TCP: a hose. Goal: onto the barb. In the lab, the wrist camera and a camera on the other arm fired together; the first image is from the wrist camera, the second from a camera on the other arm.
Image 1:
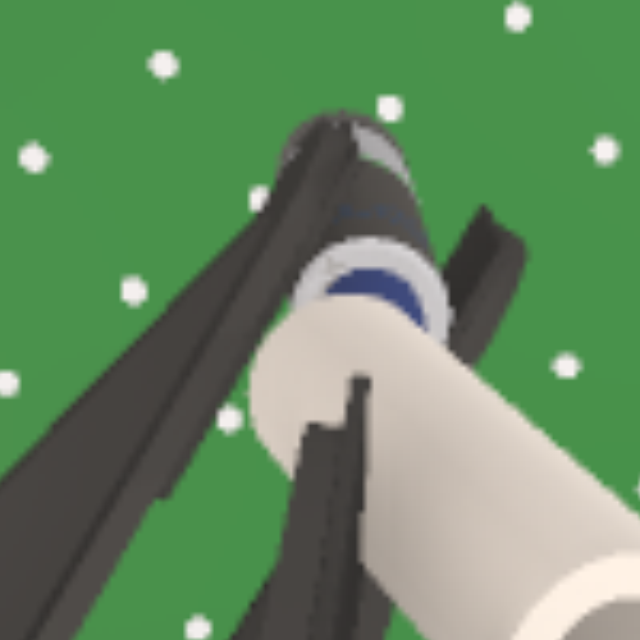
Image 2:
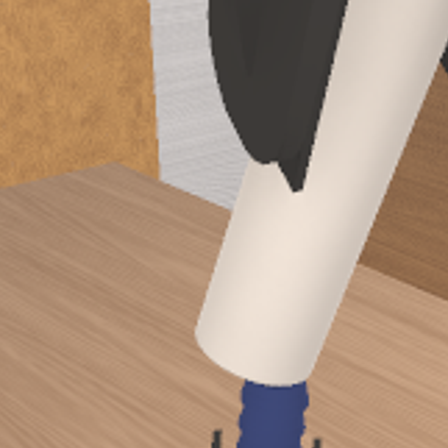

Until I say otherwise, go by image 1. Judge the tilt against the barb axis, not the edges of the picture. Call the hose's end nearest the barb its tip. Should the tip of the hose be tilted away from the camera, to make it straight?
Yes
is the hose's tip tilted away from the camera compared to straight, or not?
no
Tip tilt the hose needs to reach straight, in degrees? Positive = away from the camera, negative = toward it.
+4°
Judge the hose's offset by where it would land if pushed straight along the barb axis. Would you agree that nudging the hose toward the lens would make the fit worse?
Yes
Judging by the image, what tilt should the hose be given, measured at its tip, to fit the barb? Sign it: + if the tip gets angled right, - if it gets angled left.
14°
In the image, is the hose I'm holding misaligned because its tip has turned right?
No
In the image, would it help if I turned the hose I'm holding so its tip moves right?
Yes
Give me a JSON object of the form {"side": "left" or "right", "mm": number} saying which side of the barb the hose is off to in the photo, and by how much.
{"side": "left", "mm": 2.9}
